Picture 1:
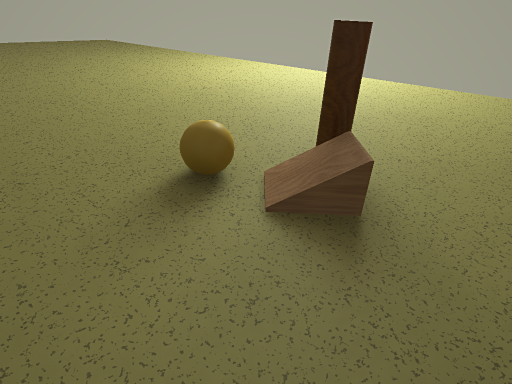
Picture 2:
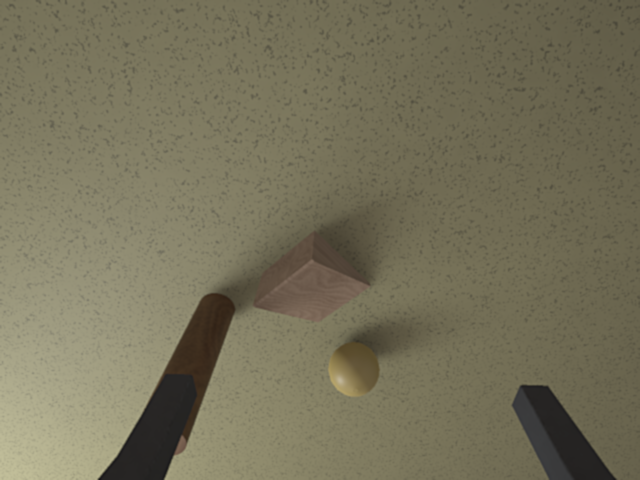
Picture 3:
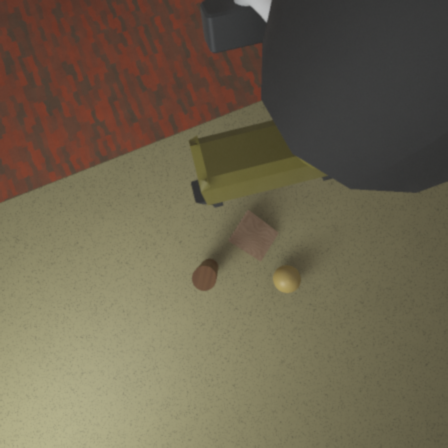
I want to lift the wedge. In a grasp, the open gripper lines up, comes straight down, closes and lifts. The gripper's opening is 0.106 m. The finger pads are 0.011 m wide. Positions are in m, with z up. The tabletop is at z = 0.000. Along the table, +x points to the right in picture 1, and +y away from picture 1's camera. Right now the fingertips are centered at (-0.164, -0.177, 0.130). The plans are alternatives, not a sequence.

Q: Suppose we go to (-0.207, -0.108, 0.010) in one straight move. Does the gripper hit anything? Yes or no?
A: Yes

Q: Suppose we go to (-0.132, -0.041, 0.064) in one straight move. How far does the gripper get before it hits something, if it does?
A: All the way

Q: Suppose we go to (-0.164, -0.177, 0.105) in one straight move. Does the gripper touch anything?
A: No
